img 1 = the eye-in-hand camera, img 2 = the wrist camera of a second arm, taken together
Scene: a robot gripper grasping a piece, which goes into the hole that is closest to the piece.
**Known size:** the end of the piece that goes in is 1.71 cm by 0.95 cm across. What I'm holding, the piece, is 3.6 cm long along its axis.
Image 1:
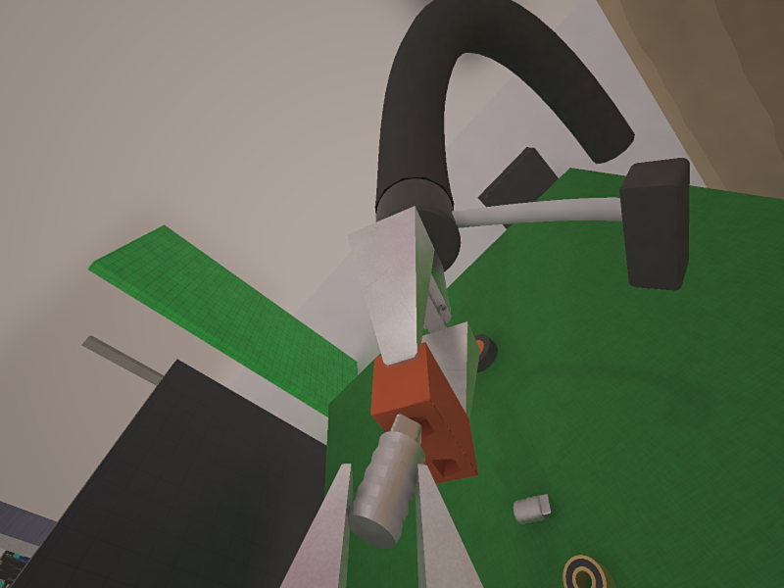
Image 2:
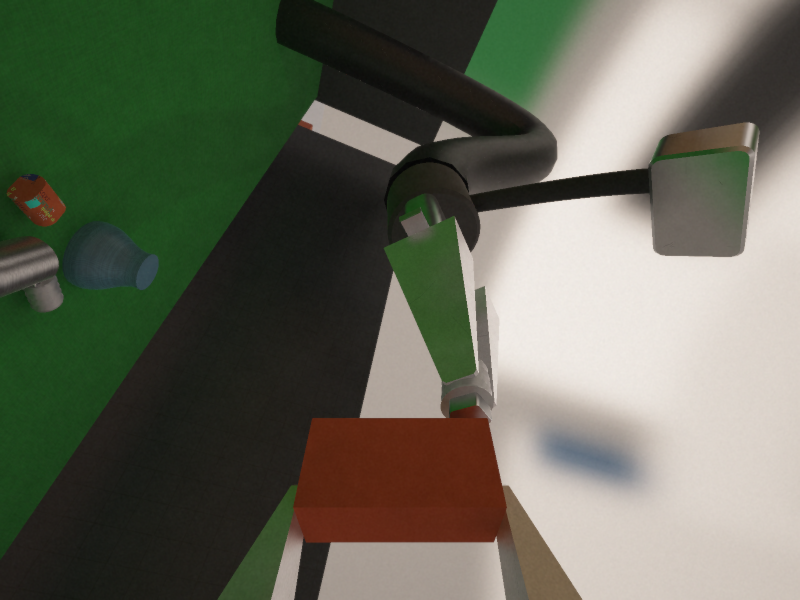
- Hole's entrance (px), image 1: (419, 427)
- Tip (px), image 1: (409, 429)
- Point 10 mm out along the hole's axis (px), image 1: (420, 451)
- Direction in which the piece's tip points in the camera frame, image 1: [0.36, -0.58, 0.73]
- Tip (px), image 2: (467, 418)
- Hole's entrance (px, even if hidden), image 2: (442, 435)
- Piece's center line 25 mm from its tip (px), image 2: (465, 383)
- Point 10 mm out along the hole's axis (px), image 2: (440, 412)
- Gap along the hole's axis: 7.1 mm
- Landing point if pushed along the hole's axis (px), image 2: (470, 434)
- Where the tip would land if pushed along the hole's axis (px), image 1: (409, 413)

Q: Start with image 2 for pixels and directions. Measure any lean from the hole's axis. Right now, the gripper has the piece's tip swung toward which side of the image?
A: Left

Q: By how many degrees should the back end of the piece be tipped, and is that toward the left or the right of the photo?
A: 4°, toward the left.

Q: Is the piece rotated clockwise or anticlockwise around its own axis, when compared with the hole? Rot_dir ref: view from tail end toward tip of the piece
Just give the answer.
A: Clockwise

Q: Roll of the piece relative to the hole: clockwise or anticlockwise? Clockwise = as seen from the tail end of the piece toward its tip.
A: Clockwise

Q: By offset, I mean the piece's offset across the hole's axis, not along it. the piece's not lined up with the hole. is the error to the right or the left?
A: to the right

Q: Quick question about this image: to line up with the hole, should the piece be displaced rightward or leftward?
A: It should be displaced leftward.

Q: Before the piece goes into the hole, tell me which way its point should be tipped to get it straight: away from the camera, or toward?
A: Away

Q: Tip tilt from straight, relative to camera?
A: 20° toward the camera.

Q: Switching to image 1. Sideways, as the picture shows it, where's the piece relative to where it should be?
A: Too far left

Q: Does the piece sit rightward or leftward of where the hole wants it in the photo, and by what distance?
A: Leftward, 3.6 mm
